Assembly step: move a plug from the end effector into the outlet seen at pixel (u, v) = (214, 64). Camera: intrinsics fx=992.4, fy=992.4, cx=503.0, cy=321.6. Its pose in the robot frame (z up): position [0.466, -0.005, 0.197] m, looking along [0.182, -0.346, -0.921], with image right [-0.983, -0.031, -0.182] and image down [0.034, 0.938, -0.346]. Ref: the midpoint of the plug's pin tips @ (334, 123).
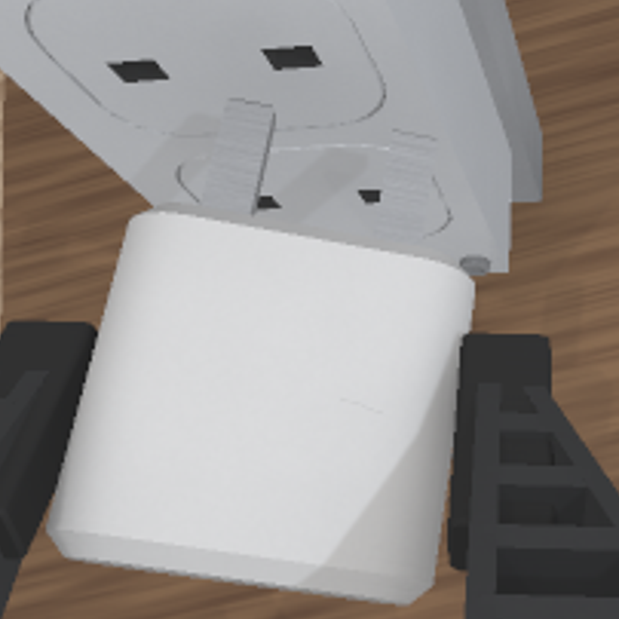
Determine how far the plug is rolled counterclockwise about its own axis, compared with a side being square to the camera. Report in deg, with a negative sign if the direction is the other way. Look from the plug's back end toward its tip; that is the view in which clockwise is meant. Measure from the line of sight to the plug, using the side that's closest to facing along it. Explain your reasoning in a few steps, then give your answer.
Across its tip, its midline runs from (228, 102) to (437, 143)
Square to the camera, that would run from (228, 98) to (435, 147)
So it's rolled about 5° counterclockwise
So: 5
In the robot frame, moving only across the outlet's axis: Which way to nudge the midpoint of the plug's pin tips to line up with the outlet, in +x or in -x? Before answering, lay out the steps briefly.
Move right ≈ -16.4 mm, along [-0.89, 0.00, -0.45]
Move away from the camera ≈ -0.1 mm, along [0.45, 0.00, -0.89]
x: -16.4 × -0.89 + -0.1 × 0.45 = 14.6 mm
So: +x
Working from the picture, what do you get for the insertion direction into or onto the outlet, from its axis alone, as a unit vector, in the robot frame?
[0.00, -1.00, 0.00]
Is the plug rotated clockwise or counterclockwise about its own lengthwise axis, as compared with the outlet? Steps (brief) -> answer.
Across its tip, its midline runs from (228, 102) to (437, 143)
Matched to the outlet, that would run from (238, 122) to (434, 124)
So it's rolled about 21° clockwise
So: Clockwise
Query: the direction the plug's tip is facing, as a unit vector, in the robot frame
[-0.10, -1.00, 0.00]
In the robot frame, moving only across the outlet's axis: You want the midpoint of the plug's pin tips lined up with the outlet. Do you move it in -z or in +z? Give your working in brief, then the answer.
Move right ≈ -16.4 mm, along [-0.89, 0.00, -0.45]
Move away from the camera ≈ -0.1 mm, along [0.45, 0.00, -0.89]
z: -16.4 × -0.45 + -0.1 × -0.89 = 7.5 mm
So: +z
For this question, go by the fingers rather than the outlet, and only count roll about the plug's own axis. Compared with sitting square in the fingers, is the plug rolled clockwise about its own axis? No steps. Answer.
Yes
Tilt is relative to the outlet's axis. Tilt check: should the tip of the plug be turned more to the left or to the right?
left
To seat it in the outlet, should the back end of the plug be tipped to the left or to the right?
right
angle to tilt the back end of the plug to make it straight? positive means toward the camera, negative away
+3°
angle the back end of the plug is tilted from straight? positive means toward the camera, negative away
-3°
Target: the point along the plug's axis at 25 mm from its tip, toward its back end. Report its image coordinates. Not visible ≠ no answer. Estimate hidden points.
(299, 294)
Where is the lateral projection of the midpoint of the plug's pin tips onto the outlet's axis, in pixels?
(208, 101)
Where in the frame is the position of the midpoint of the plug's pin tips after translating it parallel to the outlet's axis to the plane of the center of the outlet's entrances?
(338, 87)
